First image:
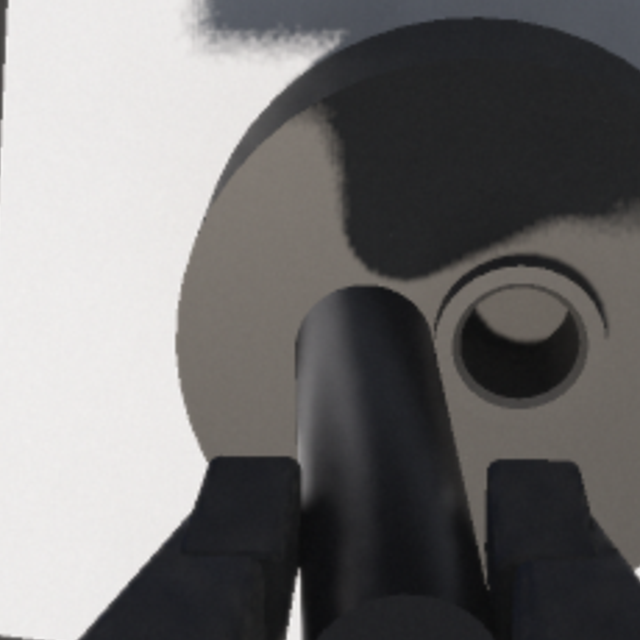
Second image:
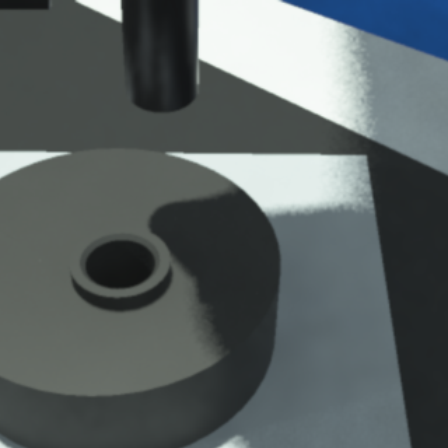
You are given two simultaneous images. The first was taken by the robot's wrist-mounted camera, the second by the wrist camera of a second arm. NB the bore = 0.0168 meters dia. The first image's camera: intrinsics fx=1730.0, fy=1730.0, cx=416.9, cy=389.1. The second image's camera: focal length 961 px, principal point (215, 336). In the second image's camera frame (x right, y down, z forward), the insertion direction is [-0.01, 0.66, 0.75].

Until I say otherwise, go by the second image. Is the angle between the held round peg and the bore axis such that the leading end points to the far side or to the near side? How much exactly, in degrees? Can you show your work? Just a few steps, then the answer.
Leading end at (162, 88)
20 mm back along its center line: (160, 12)
If it were straight, that would be at (158, 8)
The difference has a component of 4.0 px to the near side
At about 2.51 px/mm, that's 4.0 / 2.51 = 1.6 mm
Its tail end leans asin(1.6 / 20) = 5° that way, so its leading end points to the far side
Answer: Far side, 5°
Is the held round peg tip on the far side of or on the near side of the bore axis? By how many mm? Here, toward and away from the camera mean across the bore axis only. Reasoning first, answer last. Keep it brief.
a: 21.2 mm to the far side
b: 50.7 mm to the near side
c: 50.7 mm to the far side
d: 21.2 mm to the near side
The second image: leading end at (162, 88), bore at (120, 260)
The first image: leading end at (364, 349), bore at (520, 347)
Let g be the gap along the axis, d the offset away from the second image's camera, and s the offset to the right in the second image
s ≈ 12.4 mm
In the second image it looks 38.1 mm out along the axis: 0.72 g + 0.7 d - 0.03 s = 38.1
In the first image it looks -18.5 mm across the axis (right is positive): -0.98 d + 0.18 s = -18.5
Solving: g = 32.9 mm, d = 21.2 mm
Answer: a
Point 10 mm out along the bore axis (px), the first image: (523, 375)
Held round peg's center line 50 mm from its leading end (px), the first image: (388, 552)
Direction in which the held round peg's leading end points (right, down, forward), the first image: [-0.07, -0.40, 0.91]
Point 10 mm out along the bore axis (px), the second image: (117, 229)
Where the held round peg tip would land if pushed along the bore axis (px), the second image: (166, 199)
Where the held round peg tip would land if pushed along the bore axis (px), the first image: (372, 257)
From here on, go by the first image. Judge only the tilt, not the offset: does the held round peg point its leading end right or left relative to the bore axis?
Left
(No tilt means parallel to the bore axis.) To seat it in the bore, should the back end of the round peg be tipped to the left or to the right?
left
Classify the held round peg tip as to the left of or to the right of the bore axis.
Left
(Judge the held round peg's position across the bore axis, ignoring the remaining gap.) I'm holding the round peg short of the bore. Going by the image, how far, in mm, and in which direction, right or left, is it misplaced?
20.1 mm, left
